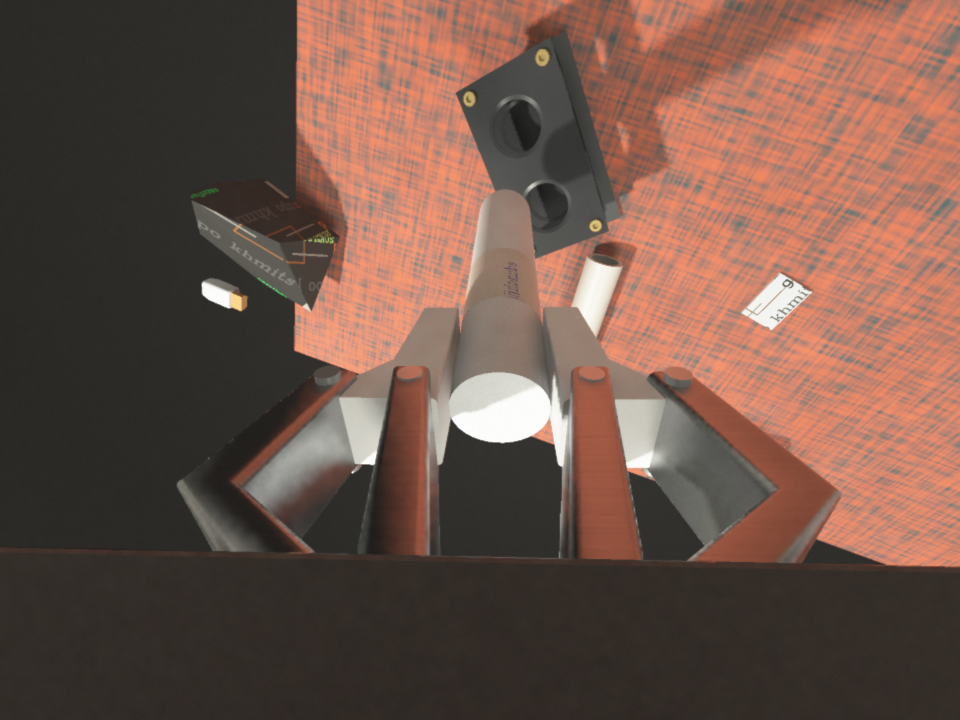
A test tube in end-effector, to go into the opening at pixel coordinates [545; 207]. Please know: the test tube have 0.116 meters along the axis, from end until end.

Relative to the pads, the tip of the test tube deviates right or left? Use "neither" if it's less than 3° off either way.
neither
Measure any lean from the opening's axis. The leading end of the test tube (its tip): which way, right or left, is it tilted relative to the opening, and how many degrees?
Left, 9°
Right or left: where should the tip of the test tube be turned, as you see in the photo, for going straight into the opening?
right
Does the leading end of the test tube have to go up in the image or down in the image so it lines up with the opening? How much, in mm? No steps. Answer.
3.4 mm down
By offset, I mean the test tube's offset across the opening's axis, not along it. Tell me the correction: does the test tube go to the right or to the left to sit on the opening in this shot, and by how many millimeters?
To the right, 14.7 millimeters
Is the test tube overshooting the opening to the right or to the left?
left
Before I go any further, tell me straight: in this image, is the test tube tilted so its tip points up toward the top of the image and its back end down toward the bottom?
Yes
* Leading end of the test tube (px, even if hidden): x=504, y=214
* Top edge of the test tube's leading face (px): x=505, y=191
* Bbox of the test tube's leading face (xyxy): [482, 191, 527, 236]
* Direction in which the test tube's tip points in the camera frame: [0.04, -0.64, 0.77]
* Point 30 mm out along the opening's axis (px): x=539, y=219
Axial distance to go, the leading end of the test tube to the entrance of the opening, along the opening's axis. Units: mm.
Unclear when looking along the axis: roughly 29 to 53 mm. A side view would help.
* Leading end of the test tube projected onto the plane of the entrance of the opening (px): x=518, y=199
